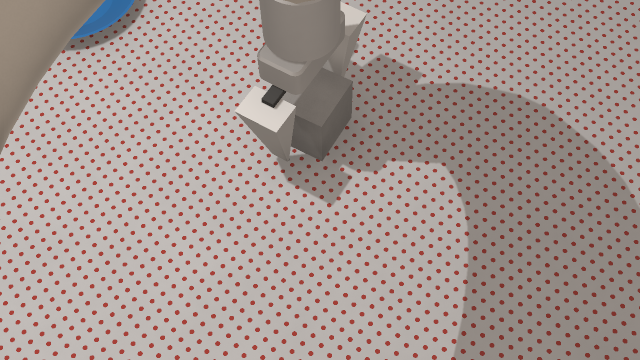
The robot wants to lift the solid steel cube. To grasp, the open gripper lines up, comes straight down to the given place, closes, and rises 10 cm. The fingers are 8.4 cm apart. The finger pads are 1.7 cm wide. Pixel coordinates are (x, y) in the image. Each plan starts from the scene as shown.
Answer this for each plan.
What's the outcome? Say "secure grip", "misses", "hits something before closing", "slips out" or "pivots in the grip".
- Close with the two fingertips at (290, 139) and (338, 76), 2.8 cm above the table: secure grip
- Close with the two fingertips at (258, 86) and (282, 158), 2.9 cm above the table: slips out
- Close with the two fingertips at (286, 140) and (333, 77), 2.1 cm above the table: secure grip
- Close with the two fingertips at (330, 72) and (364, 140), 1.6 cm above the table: slips out
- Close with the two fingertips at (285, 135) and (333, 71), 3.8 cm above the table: secure grip
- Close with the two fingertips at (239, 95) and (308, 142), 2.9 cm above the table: hits something before closing
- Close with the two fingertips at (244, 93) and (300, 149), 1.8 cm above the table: hits something before closing
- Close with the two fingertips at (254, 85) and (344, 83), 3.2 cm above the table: slips out
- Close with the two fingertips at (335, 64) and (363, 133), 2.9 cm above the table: slips out
